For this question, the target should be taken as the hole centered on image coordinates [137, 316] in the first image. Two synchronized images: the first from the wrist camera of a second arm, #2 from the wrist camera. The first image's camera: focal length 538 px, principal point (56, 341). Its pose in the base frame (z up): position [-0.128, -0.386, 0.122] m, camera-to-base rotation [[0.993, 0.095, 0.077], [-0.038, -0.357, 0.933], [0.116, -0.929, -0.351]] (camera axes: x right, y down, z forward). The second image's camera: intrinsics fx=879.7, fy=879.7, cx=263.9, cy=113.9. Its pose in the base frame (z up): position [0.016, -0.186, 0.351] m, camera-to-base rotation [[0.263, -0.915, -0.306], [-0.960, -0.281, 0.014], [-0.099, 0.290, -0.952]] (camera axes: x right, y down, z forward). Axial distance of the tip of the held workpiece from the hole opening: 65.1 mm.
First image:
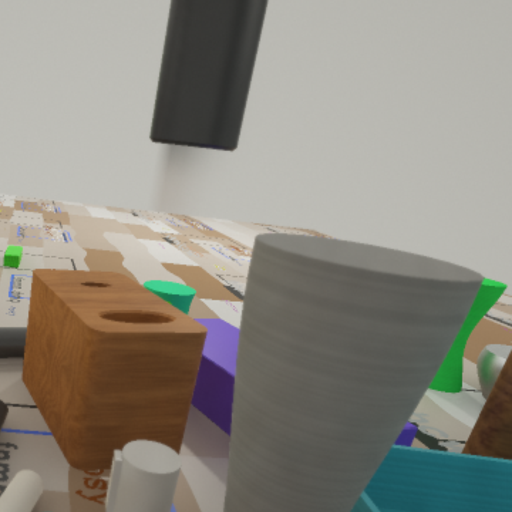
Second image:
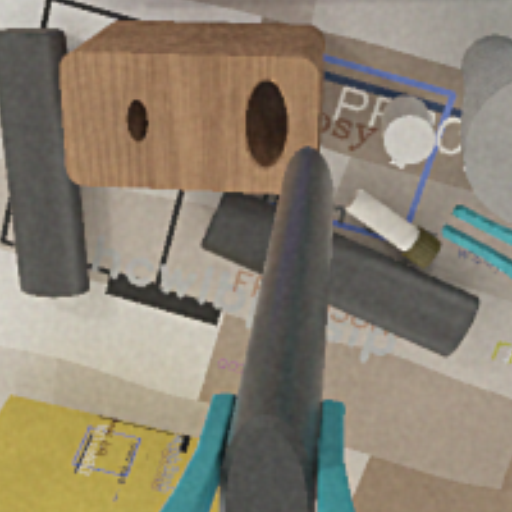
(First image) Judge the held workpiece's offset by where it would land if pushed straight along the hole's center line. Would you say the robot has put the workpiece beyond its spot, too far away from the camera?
No
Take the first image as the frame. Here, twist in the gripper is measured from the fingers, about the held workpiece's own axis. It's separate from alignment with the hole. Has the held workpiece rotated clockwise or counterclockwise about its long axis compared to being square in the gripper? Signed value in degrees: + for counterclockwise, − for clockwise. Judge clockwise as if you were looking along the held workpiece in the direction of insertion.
0
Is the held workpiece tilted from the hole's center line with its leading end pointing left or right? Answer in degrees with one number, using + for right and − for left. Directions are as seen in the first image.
1
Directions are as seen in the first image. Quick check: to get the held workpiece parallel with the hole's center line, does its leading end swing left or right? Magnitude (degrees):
left, 1°
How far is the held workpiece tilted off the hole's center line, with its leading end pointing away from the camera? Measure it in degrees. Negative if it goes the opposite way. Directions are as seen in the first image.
0
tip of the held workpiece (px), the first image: (193, 146)
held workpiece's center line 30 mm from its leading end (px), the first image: (212, 44)
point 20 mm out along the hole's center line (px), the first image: (146, 267)
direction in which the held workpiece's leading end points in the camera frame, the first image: [-0.10, 0.93, 0.36]
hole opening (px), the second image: (266, 125)
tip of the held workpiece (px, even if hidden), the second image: (307, 199)
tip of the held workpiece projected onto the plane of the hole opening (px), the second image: (317, 127)
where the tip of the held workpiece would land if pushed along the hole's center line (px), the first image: (157, 332)
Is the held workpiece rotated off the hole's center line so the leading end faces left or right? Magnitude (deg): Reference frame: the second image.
0°
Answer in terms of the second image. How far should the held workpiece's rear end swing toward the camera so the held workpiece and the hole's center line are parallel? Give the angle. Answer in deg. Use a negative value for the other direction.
1
